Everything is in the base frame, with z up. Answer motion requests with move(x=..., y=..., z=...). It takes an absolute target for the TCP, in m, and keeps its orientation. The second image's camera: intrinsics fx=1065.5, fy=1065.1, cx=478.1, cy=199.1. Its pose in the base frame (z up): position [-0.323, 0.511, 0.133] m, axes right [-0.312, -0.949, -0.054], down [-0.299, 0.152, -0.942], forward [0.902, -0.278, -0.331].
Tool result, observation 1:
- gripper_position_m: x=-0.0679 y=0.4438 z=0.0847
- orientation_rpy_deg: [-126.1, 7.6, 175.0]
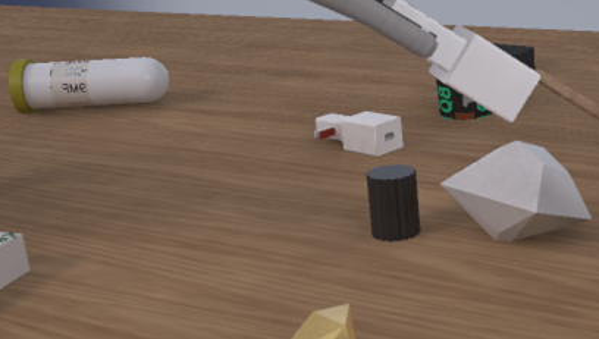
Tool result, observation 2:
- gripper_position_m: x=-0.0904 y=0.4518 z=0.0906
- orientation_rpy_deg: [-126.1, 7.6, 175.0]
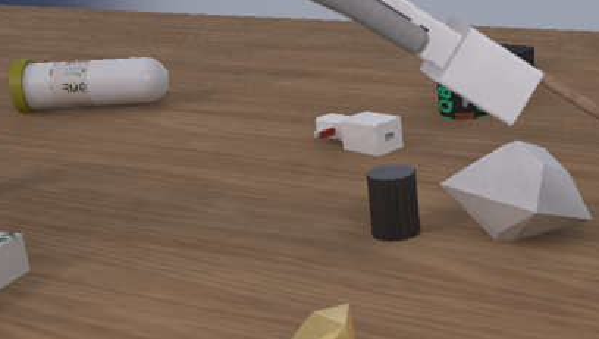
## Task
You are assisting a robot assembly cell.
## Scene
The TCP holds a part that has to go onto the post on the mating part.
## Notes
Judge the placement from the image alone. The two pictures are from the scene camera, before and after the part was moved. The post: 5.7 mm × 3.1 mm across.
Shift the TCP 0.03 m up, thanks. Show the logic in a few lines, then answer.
Now at x=-0.0904 y=0.4518 z=0.0906
Move by x=0.0000 y=0.0000 z=0.0300
x: -0.0904 + 0.0000 = -0.0904
y: 0.4518 + 0.0000 = 0.4518
z: 0.0906 + 0.0300 = 0.1206
Final answer: move(x=-0.0904, y=0.4518, z=0.1206)
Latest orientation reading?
[-126.1, 7.6, 175.0]
